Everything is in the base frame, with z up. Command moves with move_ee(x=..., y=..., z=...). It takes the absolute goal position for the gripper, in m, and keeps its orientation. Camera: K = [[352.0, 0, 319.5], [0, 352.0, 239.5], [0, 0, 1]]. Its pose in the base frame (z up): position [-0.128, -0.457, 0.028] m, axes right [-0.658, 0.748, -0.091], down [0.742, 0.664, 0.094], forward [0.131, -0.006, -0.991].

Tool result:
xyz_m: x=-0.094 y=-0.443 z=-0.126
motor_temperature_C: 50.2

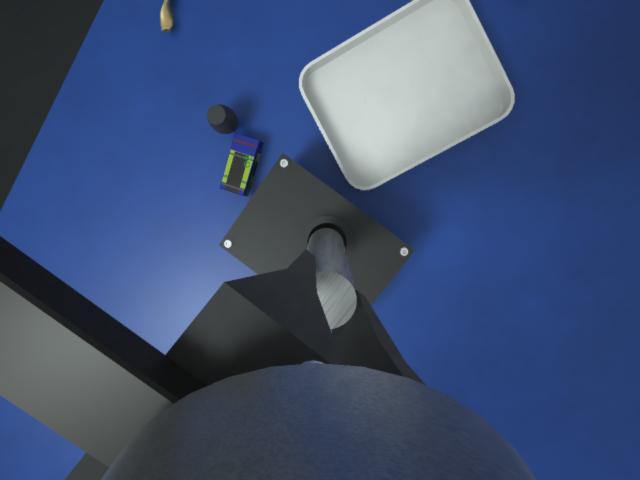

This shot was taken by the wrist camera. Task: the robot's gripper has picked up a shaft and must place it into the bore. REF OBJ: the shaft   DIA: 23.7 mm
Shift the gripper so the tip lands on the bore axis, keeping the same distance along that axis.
move_ee(x=-0.094, y=-0.444, z=-0.126)
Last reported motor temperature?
50.2 C
